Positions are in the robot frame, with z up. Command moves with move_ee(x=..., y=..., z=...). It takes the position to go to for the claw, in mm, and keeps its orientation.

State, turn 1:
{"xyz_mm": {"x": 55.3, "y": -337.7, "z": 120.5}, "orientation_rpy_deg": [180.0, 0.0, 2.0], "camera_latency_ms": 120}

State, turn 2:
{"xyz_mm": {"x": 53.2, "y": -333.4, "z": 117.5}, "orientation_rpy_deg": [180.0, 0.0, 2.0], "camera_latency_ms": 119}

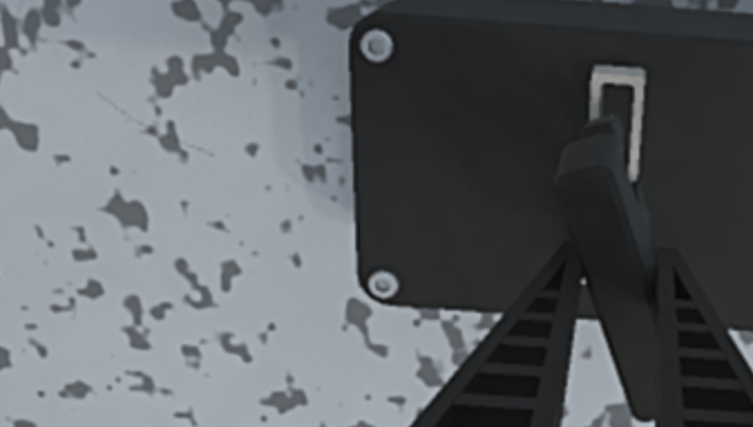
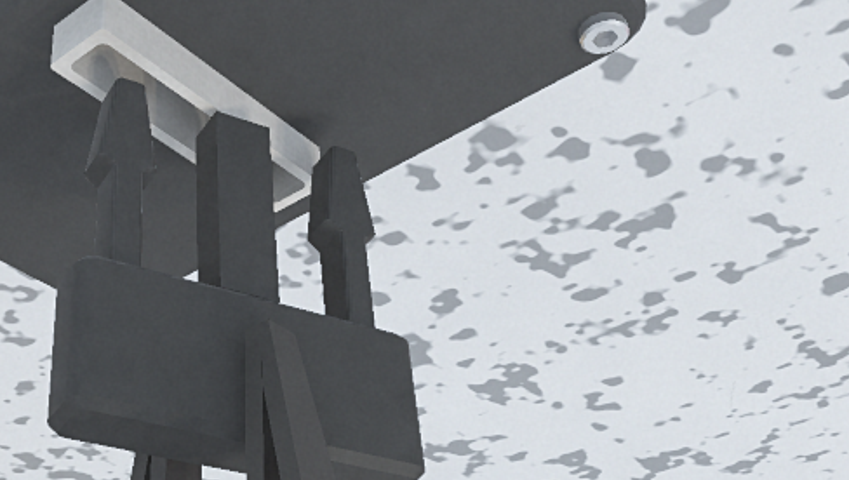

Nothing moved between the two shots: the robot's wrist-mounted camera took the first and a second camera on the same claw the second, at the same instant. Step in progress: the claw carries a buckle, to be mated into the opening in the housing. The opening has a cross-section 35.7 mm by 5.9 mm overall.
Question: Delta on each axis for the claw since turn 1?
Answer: {"x": -2.1, "y": 4.3, "z": -3.0}
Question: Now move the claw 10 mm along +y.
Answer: move_ee(x=53.2, y=-323.4, z=117.5)
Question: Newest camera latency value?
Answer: 119 ms
